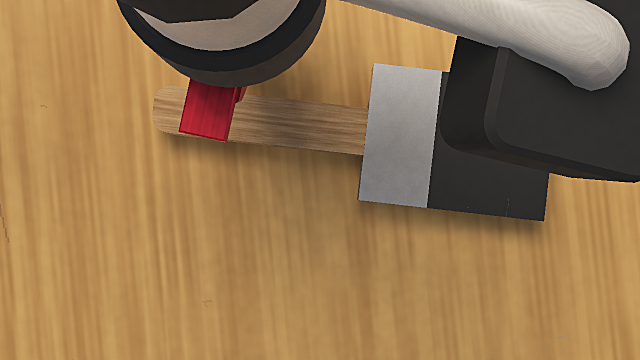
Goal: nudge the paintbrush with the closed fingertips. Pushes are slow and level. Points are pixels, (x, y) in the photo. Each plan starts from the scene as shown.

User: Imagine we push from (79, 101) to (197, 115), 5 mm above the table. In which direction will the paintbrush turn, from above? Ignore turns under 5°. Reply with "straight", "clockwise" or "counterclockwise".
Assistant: straight

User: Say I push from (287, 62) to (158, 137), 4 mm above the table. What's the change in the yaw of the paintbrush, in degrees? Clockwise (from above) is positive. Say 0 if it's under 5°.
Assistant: -15

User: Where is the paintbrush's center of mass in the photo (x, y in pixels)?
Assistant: (389, 135)

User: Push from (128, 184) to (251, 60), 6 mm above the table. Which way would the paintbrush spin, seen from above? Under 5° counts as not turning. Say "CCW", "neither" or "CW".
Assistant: CW

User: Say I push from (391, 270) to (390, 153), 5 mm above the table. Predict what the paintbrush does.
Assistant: It slides along with almost no turn.

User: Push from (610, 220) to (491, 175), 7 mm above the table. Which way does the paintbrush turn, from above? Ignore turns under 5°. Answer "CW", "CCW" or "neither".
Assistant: neither
